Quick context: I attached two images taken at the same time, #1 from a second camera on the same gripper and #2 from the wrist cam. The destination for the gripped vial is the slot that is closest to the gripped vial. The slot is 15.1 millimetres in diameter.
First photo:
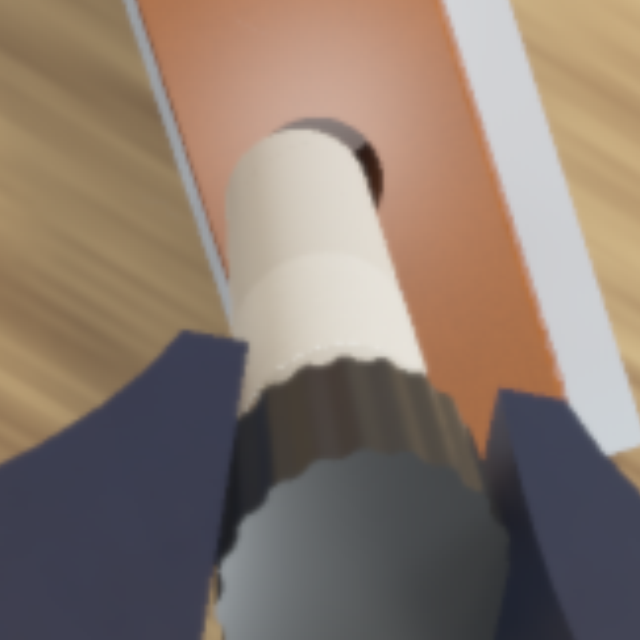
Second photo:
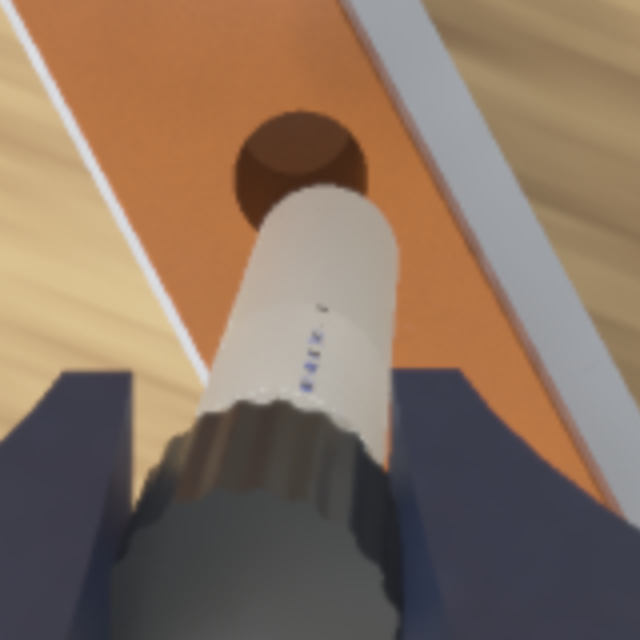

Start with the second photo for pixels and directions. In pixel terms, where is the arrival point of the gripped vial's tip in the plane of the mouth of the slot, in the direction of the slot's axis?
(322, 210)
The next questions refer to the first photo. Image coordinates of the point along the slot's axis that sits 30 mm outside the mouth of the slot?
(305, 303)
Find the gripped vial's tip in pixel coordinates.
(295, 194)
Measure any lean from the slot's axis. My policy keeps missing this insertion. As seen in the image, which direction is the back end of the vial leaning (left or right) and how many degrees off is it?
Right, 7 degrees
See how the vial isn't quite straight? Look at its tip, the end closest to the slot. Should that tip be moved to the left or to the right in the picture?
Right
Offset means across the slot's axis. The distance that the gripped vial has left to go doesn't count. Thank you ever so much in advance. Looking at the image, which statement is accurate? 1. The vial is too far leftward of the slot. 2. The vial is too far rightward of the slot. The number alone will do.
1
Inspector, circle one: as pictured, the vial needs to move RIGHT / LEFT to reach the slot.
Right
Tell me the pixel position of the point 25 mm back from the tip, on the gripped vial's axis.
(315, 305)
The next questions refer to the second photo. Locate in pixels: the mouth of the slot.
(300, 178)
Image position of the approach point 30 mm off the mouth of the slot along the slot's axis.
(308, 276)
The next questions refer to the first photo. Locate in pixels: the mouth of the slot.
(316, 182)
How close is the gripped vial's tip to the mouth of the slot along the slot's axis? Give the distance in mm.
14 mm
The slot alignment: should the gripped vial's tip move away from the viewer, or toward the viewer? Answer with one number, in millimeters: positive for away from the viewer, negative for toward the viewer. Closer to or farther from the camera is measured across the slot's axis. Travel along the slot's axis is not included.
4
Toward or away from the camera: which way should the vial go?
Away from the camera
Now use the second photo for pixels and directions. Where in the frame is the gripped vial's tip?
(327, 254)
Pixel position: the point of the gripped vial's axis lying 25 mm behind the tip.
(305, 361)
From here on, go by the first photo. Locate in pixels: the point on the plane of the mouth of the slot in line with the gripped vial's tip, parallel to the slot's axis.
(301, 148)
